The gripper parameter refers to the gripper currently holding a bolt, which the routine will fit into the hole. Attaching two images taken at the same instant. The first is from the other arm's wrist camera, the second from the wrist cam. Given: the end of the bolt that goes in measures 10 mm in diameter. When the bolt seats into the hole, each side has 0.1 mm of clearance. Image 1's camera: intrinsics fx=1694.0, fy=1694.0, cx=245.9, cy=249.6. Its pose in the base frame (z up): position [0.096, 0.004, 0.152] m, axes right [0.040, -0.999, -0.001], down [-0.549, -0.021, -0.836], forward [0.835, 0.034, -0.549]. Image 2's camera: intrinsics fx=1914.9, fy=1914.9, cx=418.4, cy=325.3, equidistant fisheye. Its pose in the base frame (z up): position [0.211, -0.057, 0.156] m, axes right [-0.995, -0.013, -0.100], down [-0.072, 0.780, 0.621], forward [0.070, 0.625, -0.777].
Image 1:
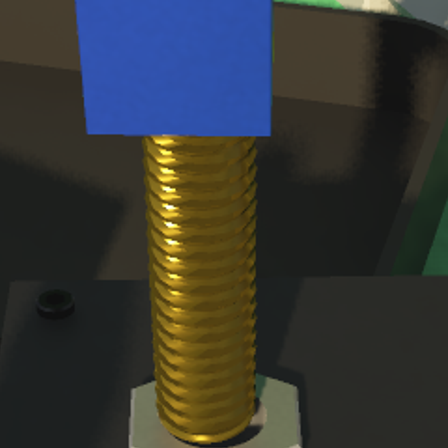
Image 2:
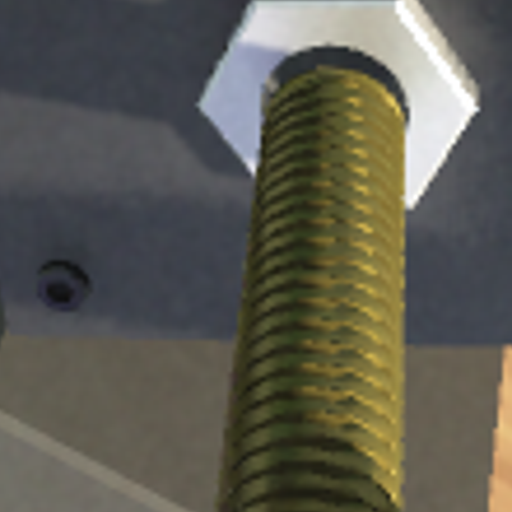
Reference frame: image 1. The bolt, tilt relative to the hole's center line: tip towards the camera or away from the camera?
away

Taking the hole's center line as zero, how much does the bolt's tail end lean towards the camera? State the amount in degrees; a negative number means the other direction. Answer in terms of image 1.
6
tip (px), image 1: (206,410)
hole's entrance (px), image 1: (214,415)
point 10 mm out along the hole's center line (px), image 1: (213,333)
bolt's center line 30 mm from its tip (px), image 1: (199,164)
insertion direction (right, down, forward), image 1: [0.00, 0.84, 0.55]
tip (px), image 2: (333,124)
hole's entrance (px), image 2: (334,109)
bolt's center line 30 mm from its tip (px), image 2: (314,415)
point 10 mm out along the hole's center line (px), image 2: (313,192)
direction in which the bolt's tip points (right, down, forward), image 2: [0.00, -0.62, 0.78]
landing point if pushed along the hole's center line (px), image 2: (334,120)
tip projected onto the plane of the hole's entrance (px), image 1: (206,415)

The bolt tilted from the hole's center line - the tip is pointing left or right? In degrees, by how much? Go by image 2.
left, 6°

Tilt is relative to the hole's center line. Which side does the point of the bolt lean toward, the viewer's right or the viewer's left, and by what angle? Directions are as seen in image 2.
The viewer's left, 6°
